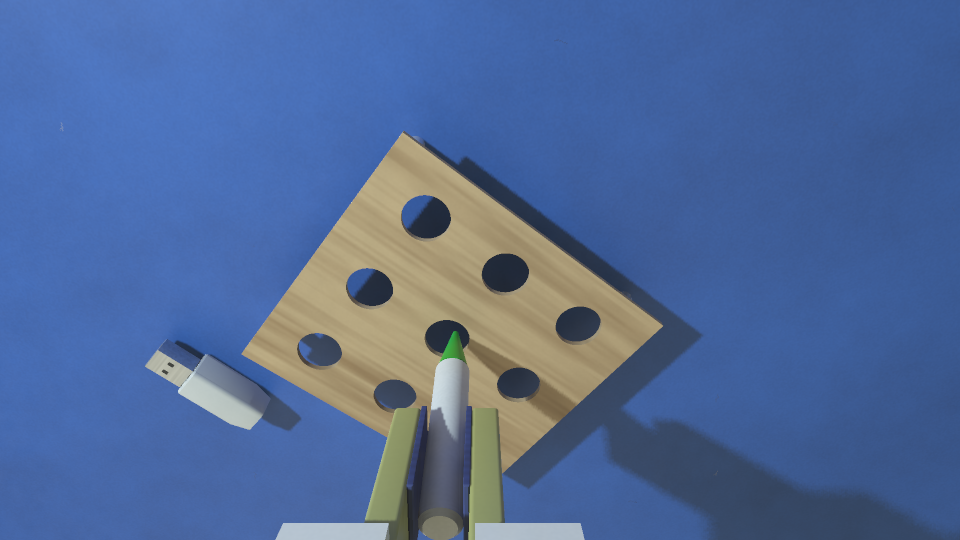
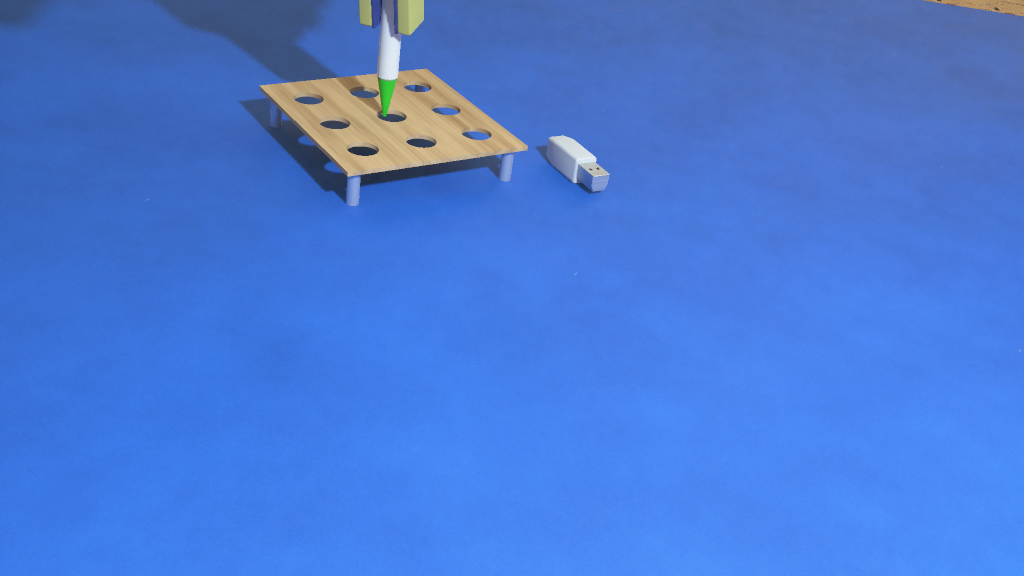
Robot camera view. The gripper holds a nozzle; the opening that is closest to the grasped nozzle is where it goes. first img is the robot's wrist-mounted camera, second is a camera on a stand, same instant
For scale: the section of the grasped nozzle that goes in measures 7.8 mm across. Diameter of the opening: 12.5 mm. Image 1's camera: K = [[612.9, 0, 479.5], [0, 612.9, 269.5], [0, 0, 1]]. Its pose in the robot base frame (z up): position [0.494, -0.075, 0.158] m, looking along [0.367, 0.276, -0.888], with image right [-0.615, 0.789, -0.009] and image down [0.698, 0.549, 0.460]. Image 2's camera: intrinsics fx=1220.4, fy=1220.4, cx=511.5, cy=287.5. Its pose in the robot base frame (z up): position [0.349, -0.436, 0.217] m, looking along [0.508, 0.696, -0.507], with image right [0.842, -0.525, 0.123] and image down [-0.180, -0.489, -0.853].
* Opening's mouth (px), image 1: (447,339)
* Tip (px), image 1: (455,333)
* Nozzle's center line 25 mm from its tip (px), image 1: (451,391)
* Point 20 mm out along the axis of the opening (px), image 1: (442,384)
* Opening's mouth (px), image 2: (391,115)
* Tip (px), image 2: (384,115)
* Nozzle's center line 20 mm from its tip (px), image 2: (387,69)
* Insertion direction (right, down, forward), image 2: [-0.12, 0.85, 0.51]
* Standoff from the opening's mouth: 0.2 mm
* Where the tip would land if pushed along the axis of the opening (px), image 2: (384,116)
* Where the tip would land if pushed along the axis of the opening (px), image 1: (455,333)
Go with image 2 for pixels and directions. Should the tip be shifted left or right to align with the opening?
Right
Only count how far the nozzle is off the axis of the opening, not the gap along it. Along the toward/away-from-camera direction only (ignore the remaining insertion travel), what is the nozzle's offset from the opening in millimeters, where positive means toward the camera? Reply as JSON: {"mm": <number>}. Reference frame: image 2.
{"mm": 0.9}
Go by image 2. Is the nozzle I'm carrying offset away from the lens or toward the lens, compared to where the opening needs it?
It's offset toward the lens.
